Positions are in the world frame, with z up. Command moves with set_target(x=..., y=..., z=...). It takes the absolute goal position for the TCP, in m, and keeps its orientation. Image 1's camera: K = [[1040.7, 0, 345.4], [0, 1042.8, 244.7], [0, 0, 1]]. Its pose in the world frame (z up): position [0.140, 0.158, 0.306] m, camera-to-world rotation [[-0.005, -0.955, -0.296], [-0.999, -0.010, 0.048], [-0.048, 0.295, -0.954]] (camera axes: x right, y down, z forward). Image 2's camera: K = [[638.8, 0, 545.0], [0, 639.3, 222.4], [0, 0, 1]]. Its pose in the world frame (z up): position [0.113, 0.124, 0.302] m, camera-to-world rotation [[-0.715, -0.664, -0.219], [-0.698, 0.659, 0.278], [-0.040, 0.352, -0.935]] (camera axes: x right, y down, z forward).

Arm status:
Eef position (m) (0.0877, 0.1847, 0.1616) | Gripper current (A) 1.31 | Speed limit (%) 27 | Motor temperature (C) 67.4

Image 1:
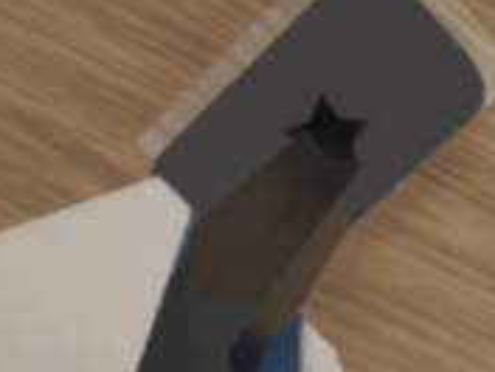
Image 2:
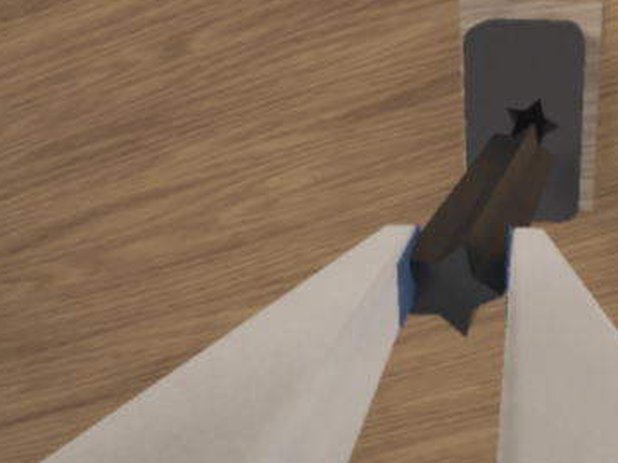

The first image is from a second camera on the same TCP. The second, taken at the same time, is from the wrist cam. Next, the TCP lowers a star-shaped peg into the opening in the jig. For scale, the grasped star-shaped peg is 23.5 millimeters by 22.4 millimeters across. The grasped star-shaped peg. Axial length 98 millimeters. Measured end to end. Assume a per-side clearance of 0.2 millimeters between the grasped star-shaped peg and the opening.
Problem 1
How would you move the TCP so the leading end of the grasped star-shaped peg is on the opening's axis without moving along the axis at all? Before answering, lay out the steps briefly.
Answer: Now at (0.0877, 0.1847, 0.1616)
Move by (0.0001, 0.0001, 0.0000)
x: 0.0877 + 0.0001 = 0.0878
y: 0.1847 + 0.0001 = 0.1848
z: 0.1616 + 0.0000 = 0.1616
Answer: set_target(x=0.0878, y=0.1848, z=0.1616)
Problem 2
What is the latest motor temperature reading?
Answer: 67.4 C
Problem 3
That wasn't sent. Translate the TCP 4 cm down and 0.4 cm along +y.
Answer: set_target(x=0.0877, y=0.1887, z=0.1216)
